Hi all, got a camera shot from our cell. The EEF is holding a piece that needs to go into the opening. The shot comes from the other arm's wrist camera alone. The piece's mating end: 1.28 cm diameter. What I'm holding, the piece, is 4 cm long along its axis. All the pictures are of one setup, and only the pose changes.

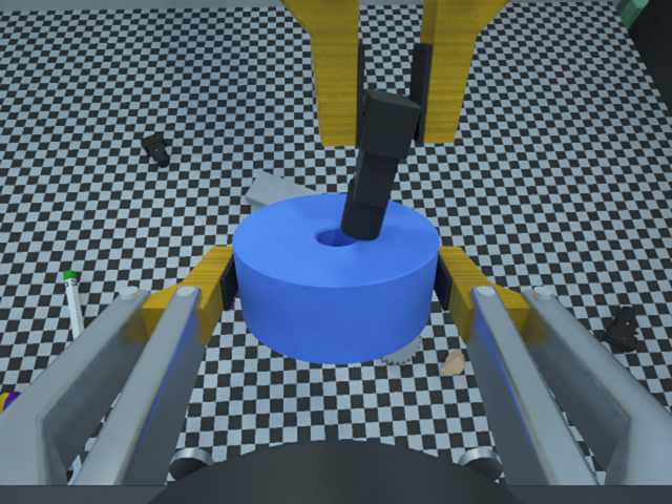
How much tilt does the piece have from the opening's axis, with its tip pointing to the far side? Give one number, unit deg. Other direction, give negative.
-1
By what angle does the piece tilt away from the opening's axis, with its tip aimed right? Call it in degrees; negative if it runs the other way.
-11
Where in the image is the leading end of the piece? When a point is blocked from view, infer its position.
(359, 231)
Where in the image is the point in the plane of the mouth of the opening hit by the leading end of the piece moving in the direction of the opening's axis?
(359, 235)
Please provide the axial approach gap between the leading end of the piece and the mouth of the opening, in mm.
1

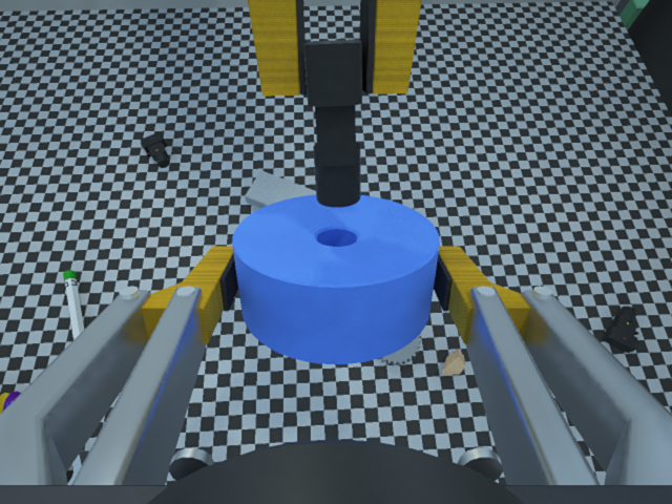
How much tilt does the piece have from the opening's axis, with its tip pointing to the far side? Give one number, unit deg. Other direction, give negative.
0
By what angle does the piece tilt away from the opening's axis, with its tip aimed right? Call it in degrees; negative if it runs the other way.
2
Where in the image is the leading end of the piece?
(338, 199)
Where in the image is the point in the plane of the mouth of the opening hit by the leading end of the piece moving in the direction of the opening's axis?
(338, 242)
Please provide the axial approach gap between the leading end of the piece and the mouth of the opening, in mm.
14

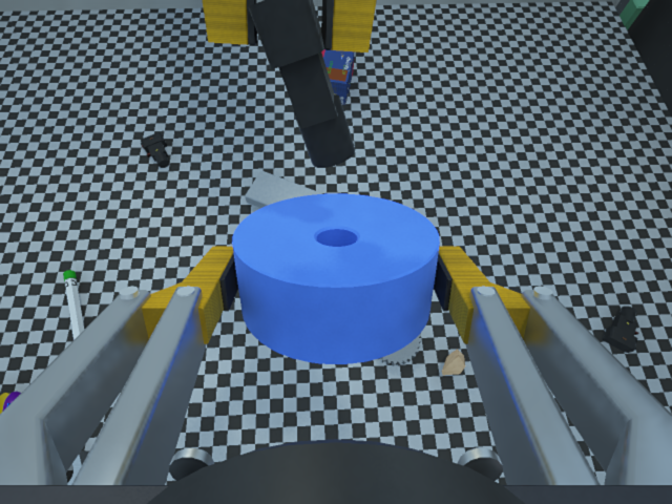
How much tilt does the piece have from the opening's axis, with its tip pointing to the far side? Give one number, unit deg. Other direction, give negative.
4
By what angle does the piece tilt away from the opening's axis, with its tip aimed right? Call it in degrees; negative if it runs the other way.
18
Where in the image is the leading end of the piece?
(334, 158)
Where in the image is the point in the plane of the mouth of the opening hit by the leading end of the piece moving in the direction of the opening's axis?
(334, 238)
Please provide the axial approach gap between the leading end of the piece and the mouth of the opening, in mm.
25

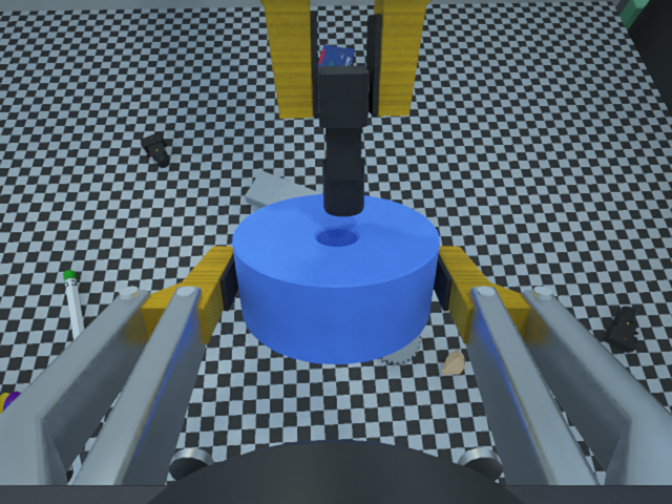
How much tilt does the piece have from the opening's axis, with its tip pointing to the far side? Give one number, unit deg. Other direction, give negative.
0
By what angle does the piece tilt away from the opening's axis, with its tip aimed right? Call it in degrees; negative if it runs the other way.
1
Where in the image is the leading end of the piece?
(343, 209)
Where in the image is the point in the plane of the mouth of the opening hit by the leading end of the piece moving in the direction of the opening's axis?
(343, 229)
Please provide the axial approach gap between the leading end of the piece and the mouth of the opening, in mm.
7

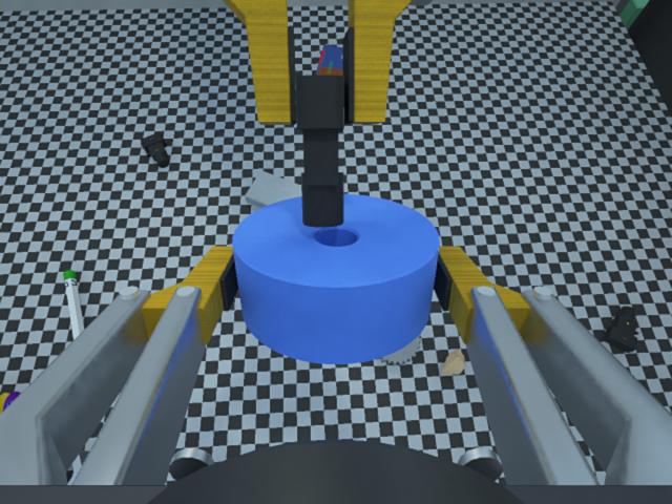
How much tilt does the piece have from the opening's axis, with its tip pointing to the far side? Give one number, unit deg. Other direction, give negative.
-15
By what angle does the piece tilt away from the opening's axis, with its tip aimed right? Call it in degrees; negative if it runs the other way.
0
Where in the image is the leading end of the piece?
(323, 223)
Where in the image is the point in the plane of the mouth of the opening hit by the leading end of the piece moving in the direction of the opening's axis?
(323, 236)
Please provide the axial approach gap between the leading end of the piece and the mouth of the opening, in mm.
5

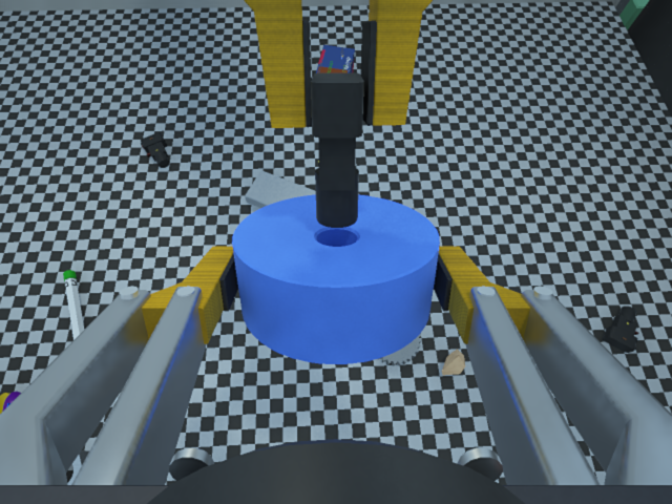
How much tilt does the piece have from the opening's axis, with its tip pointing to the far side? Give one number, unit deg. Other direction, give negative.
0
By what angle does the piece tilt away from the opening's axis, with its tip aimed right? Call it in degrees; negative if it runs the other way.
0
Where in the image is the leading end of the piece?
(337, 219)
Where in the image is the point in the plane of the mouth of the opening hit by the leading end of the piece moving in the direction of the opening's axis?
(336, 235)
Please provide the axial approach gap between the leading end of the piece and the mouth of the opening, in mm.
6

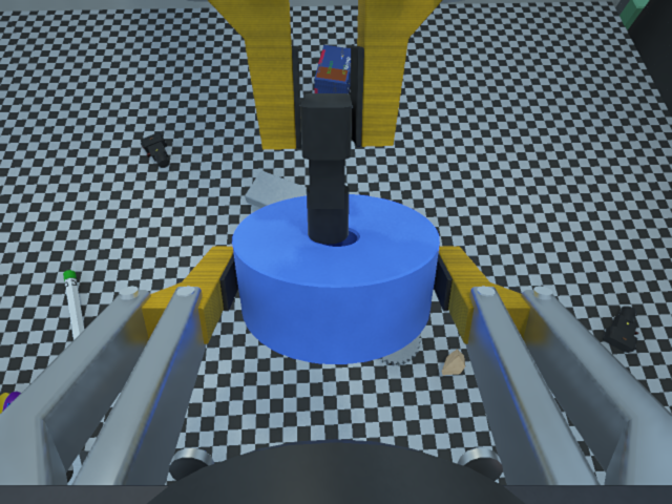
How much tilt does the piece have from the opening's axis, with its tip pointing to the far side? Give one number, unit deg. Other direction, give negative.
0
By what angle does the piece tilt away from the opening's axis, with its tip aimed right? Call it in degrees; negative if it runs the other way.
0
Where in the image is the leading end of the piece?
(328, 235)
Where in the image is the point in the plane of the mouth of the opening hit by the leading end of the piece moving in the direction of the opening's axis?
(328, 235)
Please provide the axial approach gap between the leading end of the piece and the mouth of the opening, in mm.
0

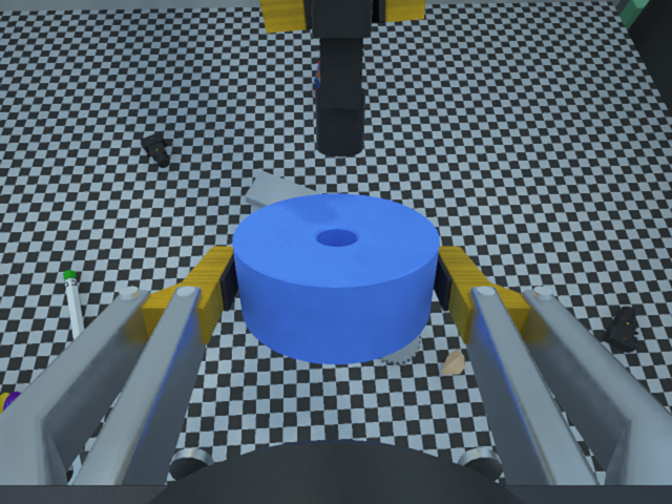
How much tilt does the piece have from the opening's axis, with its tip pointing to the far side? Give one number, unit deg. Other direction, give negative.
2
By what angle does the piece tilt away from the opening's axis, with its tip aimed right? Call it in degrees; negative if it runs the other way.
0
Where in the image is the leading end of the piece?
(339, 149)
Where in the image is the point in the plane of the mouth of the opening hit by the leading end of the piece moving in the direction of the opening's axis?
(339, 241)
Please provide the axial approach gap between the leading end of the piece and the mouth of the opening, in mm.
28
